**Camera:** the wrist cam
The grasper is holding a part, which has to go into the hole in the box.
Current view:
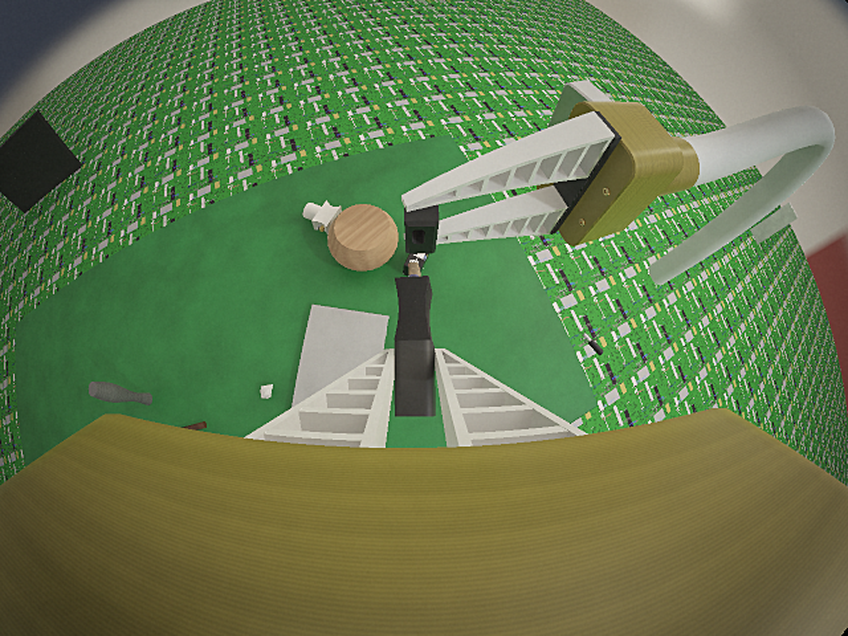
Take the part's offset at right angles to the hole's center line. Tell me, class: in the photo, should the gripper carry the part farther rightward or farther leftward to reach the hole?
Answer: It should carry it farther rightward.
